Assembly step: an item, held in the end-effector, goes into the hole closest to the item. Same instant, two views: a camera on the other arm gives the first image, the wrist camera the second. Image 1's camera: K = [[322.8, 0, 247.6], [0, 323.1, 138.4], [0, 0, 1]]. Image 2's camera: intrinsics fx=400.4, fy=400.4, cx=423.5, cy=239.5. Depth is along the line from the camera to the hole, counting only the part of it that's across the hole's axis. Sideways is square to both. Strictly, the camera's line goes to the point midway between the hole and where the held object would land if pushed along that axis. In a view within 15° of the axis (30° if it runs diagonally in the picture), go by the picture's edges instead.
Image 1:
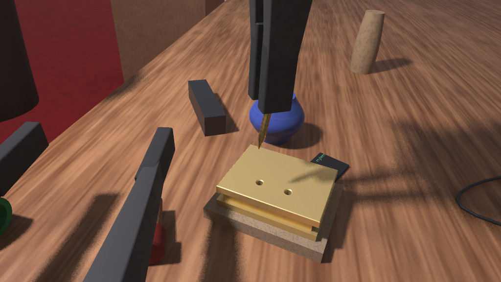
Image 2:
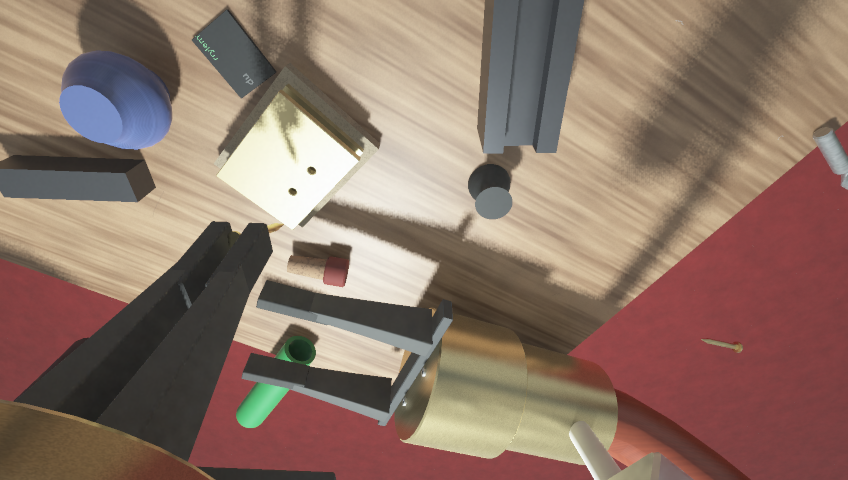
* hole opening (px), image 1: (259, 182)
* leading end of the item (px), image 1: (258, 148)
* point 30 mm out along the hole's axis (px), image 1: (263, 138)
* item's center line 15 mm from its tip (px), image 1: (265, 121)
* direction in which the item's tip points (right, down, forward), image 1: [-0.24, 0.96, 0.17]
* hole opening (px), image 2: (292, 191)
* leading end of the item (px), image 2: (283, 224)
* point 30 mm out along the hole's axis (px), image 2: (273, 222)
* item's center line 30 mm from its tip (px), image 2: (237, 240)
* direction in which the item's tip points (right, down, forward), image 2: [0.32, -0.26, 0.91]
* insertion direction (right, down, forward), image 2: [0.02, -0.57, 0.82]
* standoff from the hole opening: 26 mm
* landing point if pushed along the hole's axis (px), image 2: (298, 197)
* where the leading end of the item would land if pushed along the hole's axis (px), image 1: (255, 186)
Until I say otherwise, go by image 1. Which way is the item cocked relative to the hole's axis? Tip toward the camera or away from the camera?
toward
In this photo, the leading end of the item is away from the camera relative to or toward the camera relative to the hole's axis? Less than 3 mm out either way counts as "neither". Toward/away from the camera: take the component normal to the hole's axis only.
toward
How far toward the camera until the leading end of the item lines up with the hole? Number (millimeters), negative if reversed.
-4
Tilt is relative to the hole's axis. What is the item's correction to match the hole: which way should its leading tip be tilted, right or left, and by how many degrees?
Right, 9 degrees
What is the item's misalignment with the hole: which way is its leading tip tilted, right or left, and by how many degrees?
Left, 9 degrees
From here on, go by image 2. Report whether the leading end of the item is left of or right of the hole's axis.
right
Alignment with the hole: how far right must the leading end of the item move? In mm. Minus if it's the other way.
-4
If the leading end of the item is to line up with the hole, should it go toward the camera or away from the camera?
toward
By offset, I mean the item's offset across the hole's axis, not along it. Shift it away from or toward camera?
Toward
